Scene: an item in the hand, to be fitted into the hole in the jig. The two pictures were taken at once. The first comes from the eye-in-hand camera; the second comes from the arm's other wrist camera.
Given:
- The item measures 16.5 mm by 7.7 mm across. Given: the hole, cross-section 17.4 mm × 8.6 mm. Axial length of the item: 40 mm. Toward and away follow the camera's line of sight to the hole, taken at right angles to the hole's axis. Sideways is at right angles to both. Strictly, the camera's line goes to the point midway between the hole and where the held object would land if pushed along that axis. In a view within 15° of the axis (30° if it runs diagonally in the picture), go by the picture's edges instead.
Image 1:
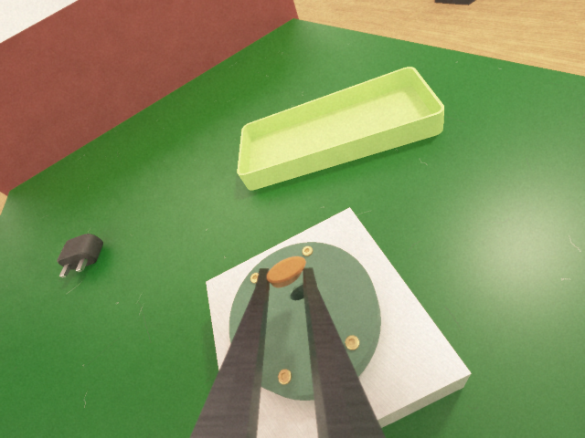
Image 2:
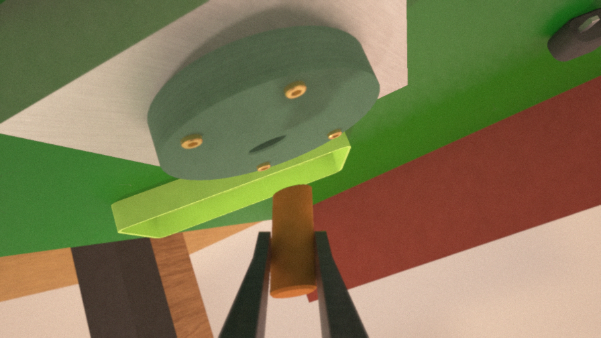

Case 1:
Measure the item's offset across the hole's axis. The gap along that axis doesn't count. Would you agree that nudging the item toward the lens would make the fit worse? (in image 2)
Yes
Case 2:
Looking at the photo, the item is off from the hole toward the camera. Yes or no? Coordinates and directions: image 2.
Yes
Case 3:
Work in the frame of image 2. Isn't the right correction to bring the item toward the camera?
No
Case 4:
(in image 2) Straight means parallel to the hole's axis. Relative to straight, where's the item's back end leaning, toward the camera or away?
It's leaning toward the camera.
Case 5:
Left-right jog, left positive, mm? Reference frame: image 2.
2.5 mm
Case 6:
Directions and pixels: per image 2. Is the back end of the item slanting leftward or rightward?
It slants leftward.
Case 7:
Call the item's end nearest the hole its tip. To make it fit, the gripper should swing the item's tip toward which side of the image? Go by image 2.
Left
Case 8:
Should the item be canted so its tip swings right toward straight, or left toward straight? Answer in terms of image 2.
Left
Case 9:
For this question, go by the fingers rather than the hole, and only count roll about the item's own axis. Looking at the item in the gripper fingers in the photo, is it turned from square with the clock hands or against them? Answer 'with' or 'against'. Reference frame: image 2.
against
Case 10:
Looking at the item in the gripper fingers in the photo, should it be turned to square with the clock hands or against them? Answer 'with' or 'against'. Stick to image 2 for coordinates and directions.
with
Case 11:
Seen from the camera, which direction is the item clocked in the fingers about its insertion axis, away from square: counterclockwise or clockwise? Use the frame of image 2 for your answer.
counterclockwise
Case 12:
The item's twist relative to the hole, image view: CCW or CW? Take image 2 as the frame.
CCW
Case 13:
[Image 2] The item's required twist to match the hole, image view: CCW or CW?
CW
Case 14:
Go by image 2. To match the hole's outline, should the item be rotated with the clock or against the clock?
with
